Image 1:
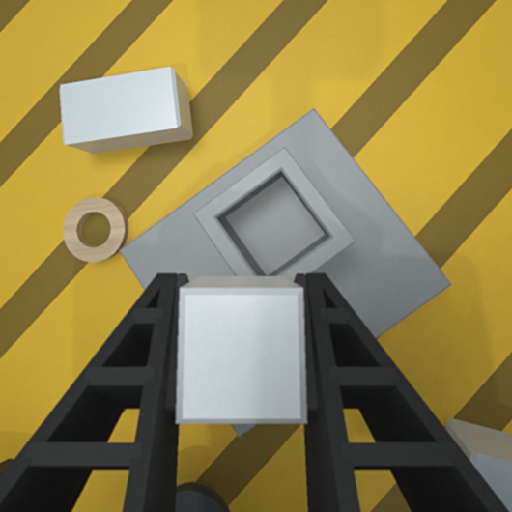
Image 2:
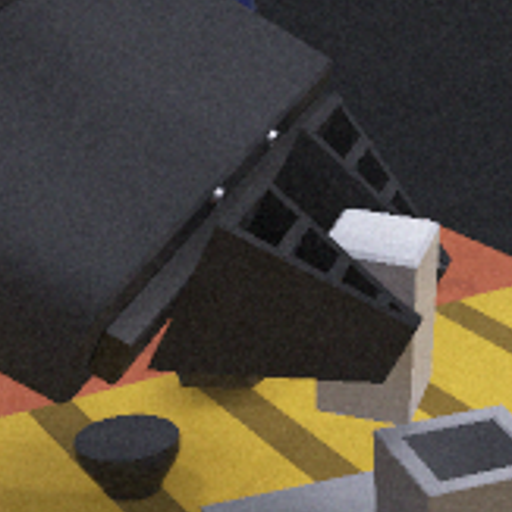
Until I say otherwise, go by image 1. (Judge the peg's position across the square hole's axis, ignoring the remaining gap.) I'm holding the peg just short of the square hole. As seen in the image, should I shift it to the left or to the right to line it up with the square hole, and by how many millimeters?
To the right, 8.3 mm
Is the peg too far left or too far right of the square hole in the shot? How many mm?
Left, 8.3 mm
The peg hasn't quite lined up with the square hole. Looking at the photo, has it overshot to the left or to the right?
It has overshot to the left.
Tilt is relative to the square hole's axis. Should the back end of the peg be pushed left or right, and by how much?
Left, 6°
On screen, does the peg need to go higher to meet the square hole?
Yes
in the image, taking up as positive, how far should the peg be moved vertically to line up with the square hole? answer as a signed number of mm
+24.3 mm
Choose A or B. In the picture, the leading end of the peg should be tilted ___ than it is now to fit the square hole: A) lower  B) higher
B
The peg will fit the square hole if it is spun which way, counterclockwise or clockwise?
counterclockwise
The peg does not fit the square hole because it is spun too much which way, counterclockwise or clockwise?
clockwise
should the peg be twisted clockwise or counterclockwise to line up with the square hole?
counterclockwise
